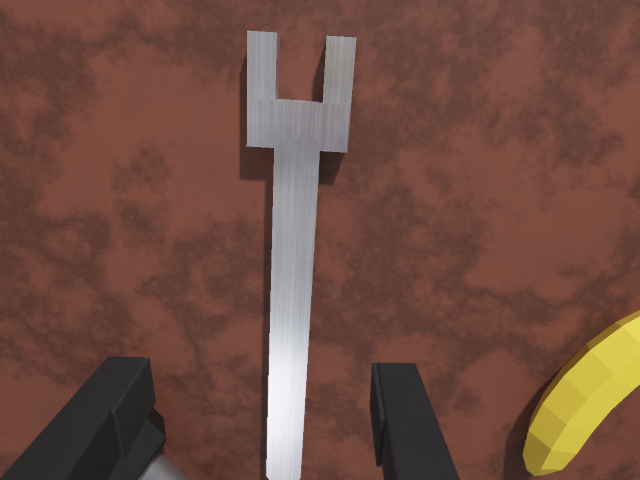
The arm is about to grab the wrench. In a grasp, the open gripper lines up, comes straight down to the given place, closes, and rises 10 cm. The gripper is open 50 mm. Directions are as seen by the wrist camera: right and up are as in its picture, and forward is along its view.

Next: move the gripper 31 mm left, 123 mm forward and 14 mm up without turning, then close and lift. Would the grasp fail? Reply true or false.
true
